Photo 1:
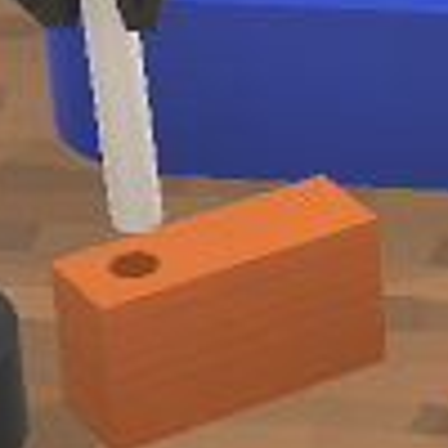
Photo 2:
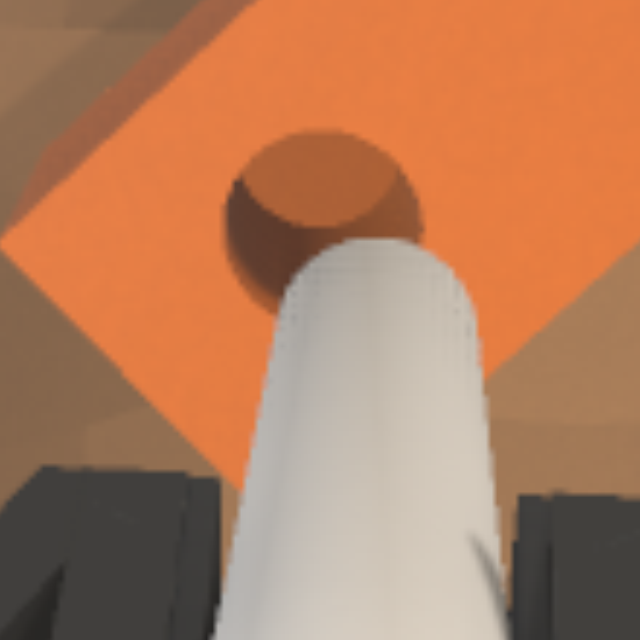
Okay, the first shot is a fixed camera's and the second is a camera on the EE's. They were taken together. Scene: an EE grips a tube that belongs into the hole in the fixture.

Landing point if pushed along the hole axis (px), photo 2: (371, 289)
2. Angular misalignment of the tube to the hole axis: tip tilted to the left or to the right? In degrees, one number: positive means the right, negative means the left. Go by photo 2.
+2
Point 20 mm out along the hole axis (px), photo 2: (328, 304)
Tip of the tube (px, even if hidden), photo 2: (377, 333)
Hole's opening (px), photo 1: (134, 265)
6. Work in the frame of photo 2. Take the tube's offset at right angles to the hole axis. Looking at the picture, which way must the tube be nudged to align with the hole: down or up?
Up
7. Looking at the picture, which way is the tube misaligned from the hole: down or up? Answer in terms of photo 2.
Down
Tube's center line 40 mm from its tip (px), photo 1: (113, 40)
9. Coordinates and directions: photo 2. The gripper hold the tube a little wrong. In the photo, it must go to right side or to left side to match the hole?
Left side
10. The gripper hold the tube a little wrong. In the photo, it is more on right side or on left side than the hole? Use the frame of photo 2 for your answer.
Right side
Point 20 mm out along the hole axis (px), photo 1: (126, 177)
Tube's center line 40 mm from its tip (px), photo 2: (367, 556)
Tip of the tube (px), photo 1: (137, 222)
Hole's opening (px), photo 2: (323, 230)
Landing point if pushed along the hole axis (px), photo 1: (142, 273)
